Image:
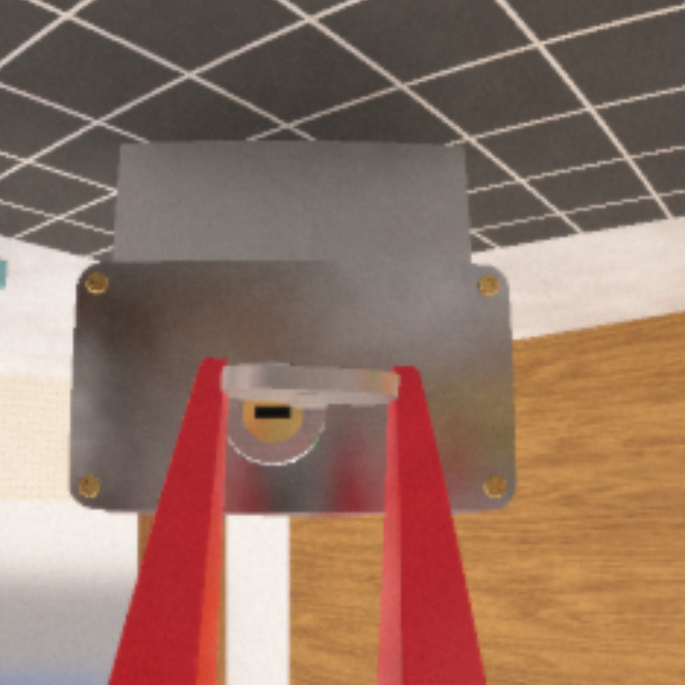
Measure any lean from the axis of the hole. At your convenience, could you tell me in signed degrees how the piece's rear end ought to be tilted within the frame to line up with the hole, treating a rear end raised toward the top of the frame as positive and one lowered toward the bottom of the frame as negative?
+2.4°
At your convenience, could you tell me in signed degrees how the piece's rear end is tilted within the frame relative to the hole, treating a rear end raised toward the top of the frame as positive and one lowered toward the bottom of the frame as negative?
-2.4°
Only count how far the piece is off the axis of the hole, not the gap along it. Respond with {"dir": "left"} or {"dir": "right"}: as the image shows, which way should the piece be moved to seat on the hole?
{"dir": "left"}
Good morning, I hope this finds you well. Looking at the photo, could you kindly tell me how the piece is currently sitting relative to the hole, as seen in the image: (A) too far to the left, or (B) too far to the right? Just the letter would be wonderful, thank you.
B
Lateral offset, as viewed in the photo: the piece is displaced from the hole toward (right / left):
Right
